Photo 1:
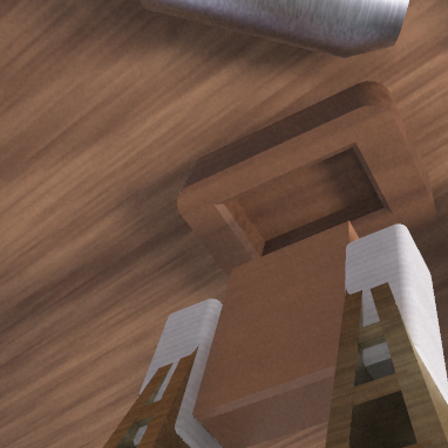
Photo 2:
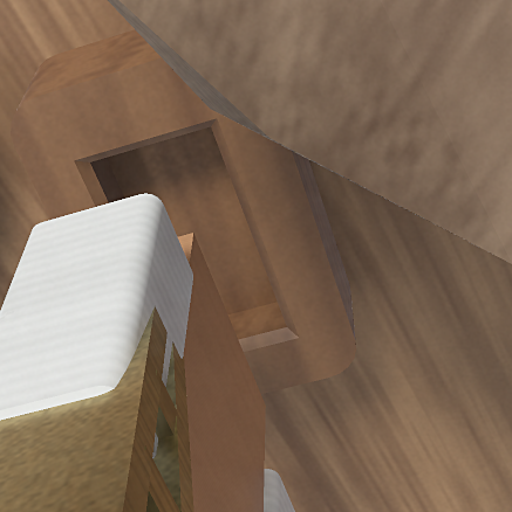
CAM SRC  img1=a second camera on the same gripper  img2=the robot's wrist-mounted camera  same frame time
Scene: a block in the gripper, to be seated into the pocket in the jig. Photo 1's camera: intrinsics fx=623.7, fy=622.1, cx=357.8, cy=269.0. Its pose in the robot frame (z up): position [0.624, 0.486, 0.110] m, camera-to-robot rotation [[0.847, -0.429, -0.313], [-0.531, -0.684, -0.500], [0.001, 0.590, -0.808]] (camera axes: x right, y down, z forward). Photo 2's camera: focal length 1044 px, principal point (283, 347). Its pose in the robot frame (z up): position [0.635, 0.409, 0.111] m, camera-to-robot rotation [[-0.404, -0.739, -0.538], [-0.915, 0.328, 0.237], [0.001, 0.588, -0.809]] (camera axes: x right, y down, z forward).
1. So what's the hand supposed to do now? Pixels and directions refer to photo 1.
It's lined up and straight, so slide it straight in.
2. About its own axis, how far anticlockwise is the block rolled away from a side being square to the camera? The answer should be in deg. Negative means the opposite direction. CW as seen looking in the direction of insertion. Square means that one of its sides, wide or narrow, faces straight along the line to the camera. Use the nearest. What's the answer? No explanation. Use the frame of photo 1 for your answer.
+34
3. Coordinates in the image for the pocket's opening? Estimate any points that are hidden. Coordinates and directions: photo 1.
(303, 209)
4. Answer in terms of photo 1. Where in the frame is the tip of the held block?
(302, 261)
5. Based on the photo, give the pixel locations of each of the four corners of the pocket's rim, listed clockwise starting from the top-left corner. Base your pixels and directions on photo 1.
(222, 207), (352, 150), (384, 210), (260, 261)
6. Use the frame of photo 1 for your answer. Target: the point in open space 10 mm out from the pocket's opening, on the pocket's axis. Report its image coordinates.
(299, 239)
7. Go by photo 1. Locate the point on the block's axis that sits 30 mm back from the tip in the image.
(284, 400)
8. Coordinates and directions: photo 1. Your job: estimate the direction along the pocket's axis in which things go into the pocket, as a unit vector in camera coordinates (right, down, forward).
[0.00, -0.59, 0.81]
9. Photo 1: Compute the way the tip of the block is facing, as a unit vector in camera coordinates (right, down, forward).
[0.00, -0.59, 0.81]
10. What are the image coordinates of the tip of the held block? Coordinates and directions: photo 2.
(191, 330)
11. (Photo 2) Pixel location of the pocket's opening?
(193, 254)
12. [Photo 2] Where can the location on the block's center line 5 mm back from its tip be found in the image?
(188, 360)
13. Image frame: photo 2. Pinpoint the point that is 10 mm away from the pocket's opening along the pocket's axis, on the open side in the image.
(186, 304)
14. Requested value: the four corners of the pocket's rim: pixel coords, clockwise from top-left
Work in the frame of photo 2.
(88, 167), (210, 131), (286, 332), (178, 360)
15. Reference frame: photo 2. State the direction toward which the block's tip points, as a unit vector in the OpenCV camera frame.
[0.00, -0.59, 0.81]
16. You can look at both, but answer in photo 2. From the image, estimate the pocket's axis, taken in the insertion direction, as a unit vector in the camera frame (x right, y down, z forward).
[0.00, -0.59, 0.81]
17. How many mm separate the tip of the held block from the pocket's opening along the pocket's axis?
15.4 mm
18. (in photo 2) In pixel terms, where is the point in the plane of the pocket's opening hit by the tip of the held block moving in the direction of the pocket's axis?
(201, 249)
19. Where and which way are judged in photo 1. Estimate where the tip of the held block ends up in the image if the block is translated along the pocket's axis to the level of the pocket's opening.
(308, 213)
